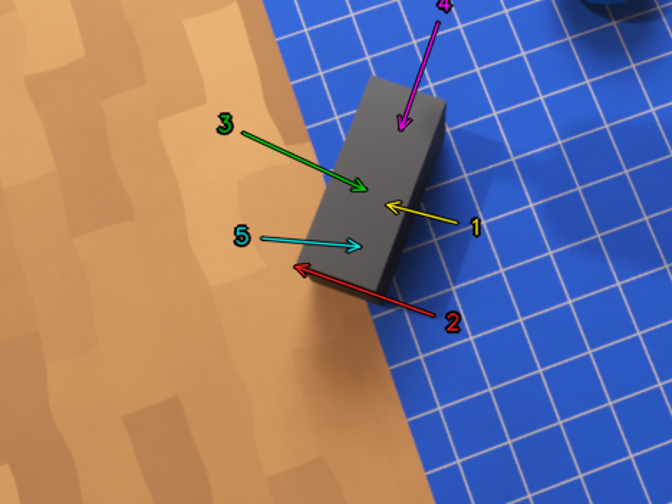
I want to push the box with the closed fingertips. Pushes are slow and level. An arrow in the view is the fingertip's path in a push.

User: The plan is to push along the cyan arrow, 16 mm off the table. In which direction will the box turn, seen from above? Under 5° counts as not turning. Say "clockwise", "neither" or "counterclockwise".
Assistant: counterclockwise
